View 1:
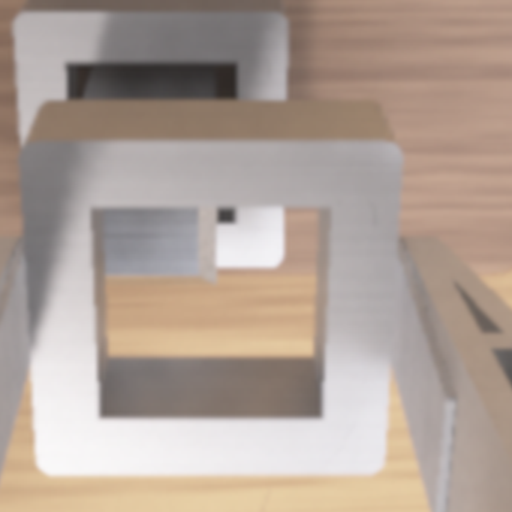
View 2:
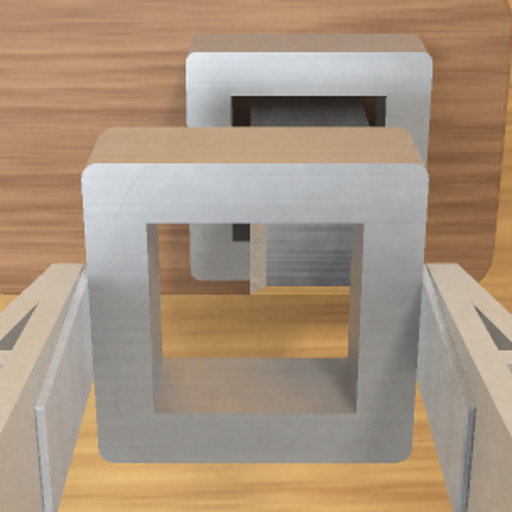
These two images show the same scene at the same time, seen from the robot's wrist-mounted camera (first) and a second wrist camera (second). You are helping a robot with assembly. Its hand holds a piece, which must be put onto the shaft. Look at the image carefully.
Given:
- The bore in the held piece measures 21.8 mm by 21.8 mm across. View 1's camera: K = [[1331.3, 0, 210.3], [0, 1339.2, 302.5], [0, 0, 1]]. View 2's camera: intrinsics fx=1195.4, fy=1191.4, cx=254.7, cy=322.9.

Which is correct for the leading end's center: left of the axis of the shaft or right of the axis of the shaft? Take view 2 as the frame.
left
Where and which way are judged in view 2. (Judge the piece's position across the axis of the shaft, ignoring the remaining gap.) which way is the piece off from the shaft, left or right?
left
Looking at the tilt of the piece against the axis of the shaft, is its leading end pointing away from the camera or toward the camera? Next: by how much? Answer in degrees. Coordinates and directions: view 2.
0°
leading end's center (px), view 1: (210,261)
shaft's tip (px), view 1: (142,224)
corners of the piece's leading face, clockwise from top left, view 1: (35,98), (385,98), (368,407), (52,407)
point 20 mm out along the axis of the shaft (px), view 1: (133,299)
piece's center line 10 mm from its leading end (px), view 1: (210,301)
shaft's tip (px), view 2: (316,239)
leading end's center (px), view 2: (255,272)
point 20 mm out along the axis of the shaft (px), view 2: (325,305)
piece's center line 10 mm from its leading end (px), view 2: (255,307)
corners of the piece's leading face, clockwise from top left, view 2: (97,126), (413,126), (397,404), (112,404)
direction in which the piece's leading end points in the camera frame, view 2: [0.00, -0.42, 0.91]
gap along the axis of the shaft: 10.6 mm
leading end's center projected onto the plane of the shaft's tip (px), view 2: (255,240)
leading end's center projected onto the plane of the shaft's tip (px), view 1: (210,223)
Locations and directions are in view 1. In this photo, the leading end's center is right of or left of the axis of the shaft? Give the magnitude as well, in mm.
right, 7.5 mm
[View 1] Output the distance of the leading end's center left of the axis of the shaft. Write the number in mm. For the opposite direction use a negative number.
-7.5
